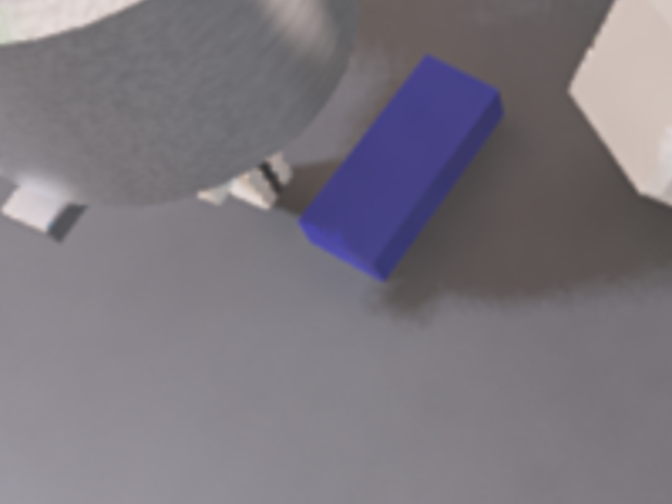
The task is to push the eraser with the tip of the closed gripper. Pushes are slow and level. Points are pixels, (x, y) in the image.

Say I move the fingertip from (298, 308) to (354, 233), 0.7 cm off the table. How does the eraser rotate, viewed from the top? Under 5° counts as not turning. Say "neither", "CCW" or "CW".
neither
